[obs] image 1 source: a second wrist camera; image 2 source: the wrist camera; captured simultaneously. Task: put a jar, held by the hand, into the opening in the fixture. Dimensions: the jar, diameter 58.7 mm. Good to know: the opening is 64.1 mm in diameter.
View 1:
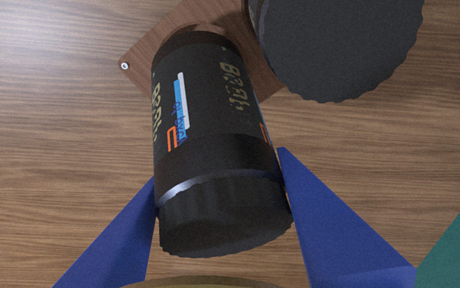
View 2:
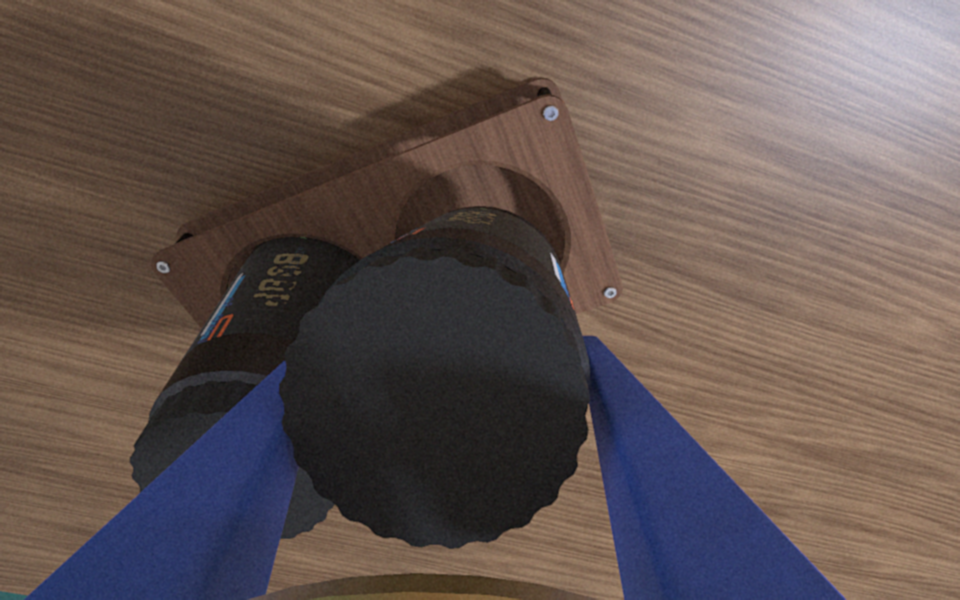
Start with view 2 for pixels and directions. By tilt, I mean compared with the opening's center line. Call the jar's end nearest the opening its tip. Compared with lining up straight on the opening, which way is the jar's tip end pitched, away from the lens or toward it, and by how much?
Away from the lens, 21°

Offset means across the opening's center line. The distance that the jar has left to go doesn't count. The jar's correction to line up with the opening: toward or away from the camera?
Toward

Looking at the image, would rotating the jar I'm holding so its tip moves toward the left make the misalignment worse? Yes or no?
No

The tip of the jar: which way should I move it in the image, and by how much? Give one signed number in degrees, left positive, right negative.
5°
